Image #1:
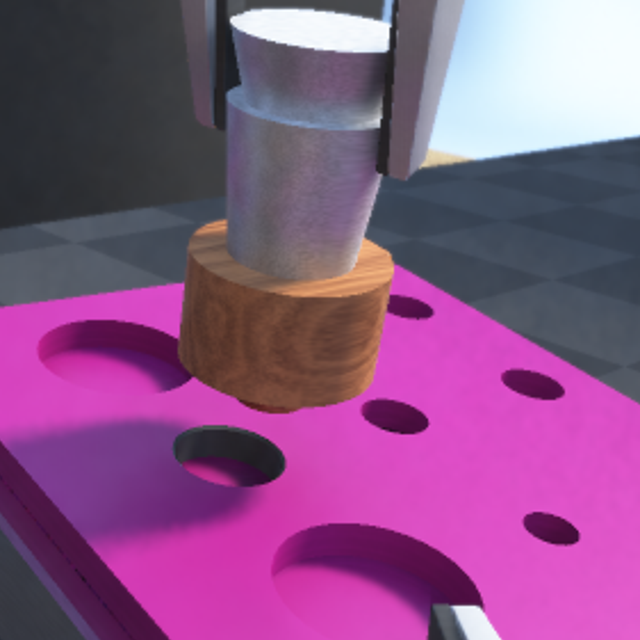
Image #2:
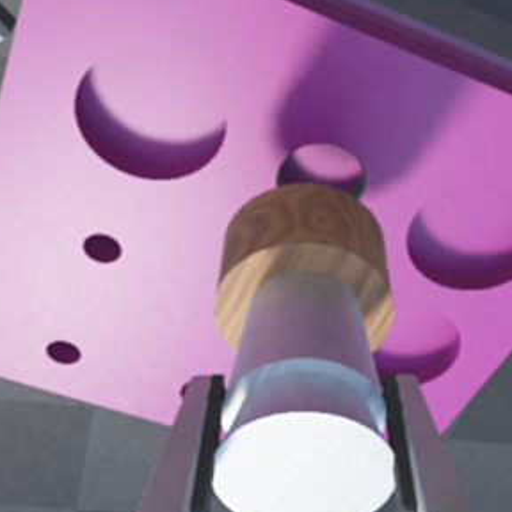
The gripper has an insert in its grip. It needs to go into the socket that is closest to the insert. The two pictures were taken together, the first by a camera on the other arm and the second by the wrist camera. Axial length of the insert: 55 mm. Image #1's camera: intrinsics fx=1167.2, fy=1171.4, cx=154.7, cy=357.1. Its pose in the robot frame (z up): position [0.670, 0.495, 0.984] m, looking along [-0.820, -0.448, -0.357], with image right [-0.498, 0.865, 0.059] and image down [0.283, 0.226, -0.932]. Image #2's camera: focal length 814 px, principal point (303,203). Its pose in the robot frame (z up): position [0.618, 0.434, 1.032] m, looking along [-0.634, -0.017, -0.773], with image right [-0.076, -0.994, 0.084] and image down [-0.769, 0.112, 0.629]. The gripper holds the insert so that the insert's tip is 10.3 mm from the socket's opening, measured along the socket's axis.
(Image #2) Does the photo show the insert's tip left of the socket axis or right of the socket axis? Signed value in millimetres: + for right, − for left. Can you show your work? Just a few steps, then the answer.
Tip at (303,230), socket at (321,181)
Gap along the axis ≈ 10.3 mm
Pushed straight in, it lands at (305,198)
Its miss has a component of 15.0 px left
Scale that way ≈ 5.1 px/mm
Offset = 15.0 / 5.1 = 2.9 mm
Final answer: -2.9
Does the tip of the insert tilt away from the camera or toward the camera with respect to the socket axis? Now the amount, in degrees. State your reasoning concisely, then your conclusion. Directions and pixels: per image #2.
If it were straight, the insert would be seen about 38° from end-on
It's seen about 36° from end-on
Its rear end leans 38 - 36 = 2° toward the camera, so its tip points away from the camera
Final answer: Away, 2 deg
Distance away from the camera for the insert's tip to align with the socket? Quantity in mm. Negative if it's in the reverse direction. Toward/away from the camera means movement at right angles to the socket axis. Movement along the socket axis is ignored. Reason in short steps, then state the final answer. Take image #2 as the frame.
Image #2: tip at (303,230), socket at (321,181)
Image #1: tip at (270,394), socket at (229,454)
Let g be the gap along the axis, d the offset away from image #2's camera, and s the offset to the right in image #2
s ≈ -2.9 mm
In image #2 it looks 9.2 mm out along the axis: 0.57 g + 0.82 d + 0.01 s = 9.2
In image #1 it looks 10.0 mm out along the axis: 0.86 g + 0.45 d + 0.24 s = 10.0
Solving: g = 10.3 mm, d = 4.1 mm
Final answer: -4.1
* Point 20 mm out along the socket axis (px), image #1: (249,338)
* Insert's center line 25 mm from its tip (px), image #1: (292,241)
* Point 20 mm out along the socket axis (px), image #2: (319,246)
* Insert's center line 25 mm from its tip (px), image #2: (303,321)
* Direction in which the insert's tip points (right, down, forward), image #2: [0.00, -0.57, 0.82]
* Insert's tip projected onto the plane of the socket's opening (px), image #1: (259,452)
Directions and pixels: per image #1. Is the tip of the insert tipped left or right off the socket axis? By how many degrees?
Right, 2 deg
